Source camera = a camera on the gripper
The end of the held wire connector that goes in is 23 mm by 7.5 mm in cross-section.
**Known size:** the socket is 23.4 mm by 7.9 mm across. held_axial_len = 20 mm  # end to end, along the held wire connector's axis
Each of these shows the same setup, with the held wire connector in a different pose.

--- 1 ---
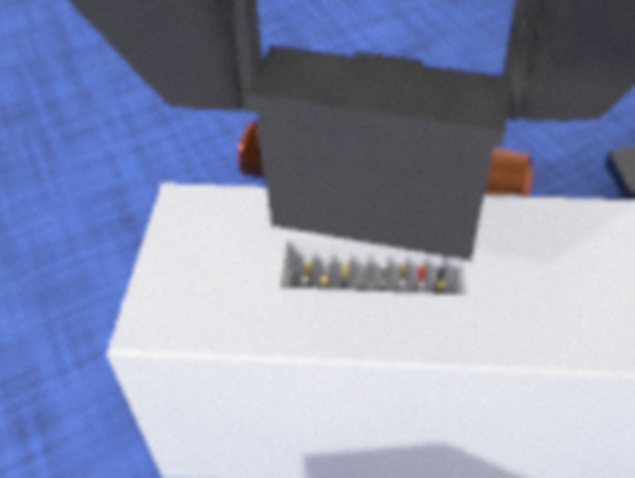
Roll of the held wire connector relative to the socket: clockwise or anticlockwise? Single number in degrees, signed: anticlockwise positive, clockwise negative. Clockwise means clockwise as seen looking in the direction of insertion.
-10
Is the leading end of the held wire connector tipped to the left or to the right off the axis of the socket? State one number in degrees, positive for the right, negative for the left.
0
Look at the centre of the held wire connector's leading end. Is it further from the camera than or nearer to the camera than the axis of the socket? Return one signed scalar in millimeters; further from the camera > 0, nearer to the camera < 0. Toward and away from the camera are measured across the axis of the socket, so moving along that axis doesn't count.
-1.9
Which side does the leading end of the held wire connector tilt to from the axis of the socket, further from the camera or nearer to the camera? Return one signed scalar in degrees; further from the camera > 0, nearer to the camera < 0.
0
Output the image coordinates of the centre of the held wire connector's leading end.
(375,220)

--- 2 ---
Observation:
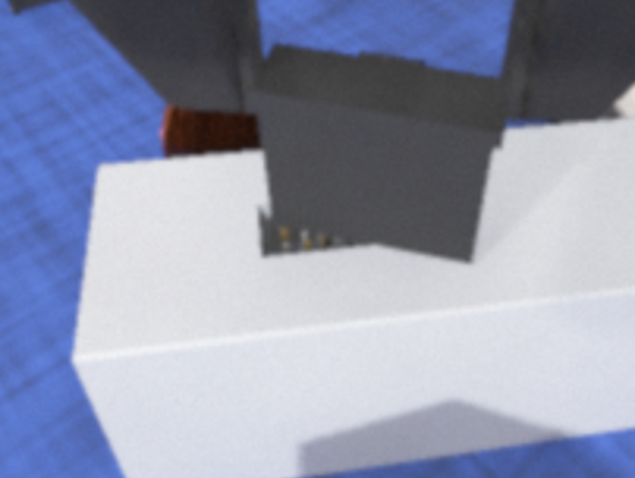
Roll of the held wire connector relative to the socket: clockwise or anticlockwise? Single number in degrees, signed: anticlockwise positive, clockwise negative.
-23
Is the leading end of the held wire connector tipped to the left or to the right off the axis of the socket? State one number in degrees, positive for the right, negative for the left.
2
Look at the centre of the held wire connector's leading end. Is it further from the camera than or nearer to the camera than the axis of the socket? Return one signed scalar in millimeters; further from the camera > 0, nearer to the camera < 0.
-0.4
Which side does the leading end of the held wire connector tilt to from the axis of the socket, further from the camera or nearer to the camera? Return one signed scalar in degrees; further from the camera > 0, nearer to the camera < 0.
0
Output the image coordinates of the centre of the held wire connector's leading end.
(376,220)
